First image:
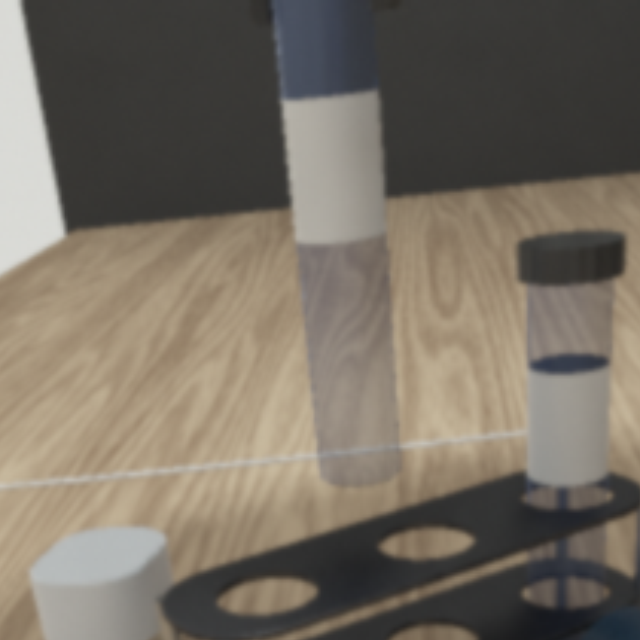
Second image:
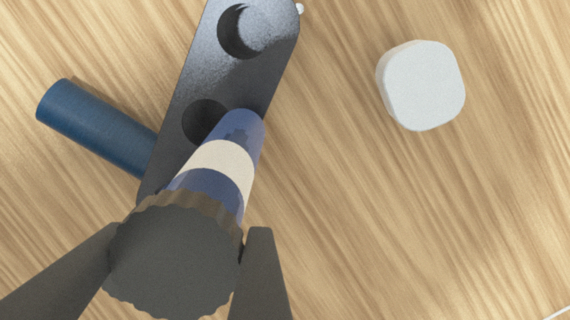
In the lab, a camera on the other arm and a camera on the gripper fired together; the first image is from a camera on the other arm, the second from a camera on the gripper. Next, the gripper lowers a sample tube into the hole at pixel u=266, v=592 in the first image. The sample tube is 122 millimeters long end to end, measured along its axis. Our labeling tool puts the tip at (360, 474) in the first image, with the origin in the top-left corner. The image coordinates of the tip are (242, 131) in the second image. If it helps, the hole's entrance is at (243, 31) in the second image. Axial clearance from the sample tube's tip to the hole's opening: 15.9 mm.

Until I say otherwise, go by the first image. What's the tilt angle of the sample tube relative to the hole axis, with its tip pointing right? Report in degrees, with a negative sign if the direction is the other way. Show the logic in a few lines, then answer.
Tip at (360, 474)
50 mm back along its center line: (345, 280)
If it were straight, that would be at (345, 280)
The difference has a component of 0.0 px right
At about 4.02 px/mm, that's 0.0 / 4.02 = 0.0 mm
Its back end leans asin(0.0 / 50) = 0° that way
Answer: 0

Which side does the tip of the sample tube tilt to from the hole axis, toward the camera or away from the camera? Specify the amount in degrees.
0°

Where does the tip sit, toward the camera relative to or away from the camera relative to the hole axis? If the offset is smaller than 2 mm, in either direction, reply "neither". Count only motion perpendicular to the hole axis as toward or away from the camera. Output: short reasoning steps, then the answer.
Tip at (360, 474), hole at (266, 592)
Gap along the axis ≈ 15.9 mm
Pushed straight in, it lands at (365, 530)
Its miss has a component of 51.2 px away from the camera
Scale that way ≈ 1.45 px/mm
Offset = 51.2 / 1.45 = 35.3 mm
Answer: Away

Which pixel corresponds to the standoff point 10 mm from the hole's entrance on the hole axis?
(262, 555)

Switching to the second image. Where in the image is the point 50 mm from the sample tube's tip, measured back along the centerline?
(226, 162)

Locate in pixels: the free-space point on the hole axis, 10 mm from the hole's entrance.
(241, 32)

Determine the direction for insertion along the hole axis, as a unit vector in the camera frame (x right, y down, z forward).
[0.02, -0.29, 0.96]

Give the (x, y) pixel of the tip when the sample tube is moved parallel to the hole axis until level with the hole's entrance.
(245, 123)

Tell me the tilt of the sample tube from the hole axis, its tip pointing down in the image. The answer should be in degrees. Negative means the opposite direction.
0

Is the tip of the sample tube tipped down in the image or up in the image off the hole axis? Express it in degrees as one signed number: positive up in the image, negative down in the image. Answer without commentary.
0
